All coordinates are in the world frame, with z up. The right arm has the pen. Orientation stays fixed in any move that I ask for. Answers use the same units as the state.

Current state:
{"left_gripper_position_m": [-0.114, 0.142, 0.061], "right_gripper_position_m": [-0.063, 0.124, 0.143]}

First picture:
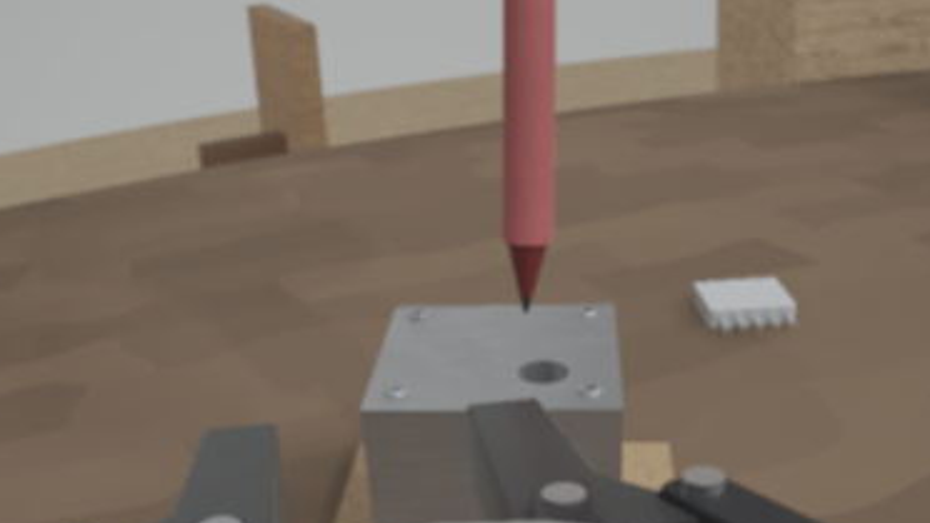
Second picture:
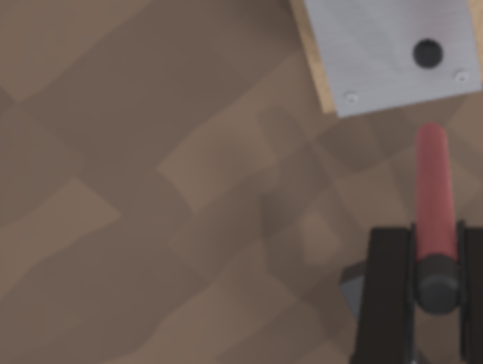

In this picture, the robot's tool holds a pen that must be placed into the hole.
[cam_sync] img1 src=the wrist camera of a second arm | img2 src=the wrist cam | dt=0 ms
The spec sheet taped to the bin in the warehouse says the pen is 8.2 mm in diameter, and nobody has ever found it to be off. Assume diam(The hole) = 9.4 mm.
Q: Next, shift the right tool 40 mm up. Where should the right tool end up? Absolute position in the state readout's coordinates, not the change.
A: [-0.063, 0.124, 0.183]
